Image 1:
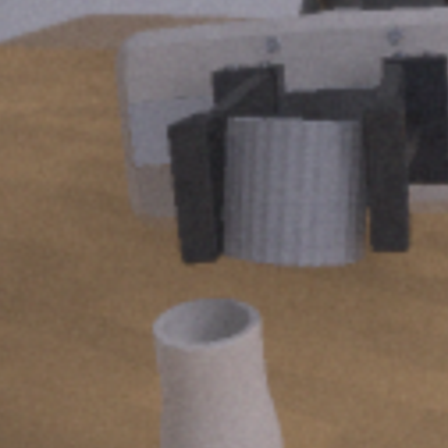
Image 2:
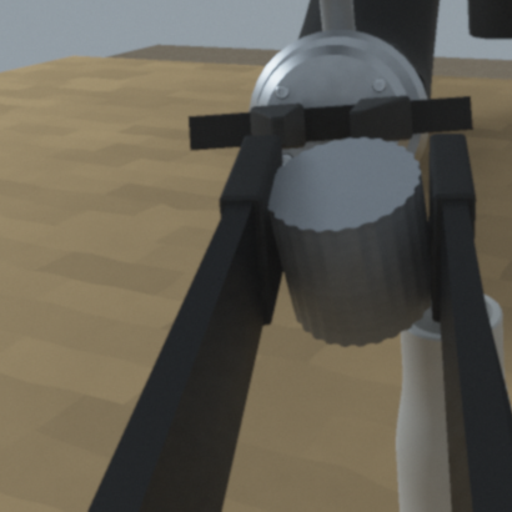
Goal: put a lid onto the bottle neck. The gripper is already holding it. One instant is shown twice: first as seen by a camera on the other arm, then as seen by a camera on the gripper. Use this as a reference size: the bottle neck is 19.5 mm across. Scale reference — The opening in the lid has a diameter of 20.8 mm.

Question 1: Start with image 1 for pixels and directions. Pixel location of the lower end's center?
(292, 254)

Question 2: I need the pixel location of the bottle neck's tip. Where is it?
(206, 321)

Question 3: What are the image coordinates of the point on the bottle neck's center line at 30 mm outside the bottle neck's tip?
(189, 161)

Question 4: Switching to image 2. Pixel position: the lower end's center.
(365, 290)

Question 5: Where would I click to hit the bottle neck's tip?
(450, 312)

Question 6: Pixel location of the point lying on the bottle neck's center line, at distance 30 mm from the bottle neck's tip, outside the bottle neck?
(444, 161)

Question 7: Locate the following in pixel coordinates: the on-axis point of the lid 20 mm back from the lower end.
(347, 200)

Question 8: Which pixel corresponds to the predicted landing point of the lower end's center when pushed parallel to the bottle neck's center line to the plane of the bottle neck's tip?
(368, 339)

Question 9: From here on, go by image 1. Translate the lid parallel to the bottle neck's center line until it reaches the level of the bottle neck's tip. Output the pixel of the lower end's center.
(295, 300)

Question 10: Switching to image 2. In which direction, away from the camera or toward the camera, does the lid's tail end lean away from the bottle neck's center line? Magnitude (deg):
Toward, 15.7°

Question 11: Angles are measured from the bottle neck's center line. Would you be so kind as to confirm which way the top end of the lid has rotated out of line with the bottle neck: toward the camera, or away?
Toward

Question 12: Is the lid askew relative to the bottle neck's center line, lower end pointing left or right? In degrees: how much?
Right, 4.7°

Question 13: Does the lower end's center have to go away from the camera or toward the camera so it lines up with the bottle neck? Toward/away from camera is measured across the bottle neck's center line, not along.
Away

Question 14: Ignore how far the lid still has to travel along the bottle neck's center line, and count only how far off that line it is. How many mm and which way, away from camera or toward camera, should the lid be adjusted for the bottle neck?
7 mm away from the camera.

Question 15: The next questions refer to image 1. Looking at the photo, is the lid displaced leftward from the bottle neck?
No

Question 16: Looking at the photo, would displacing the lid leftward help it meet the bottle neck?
Yes
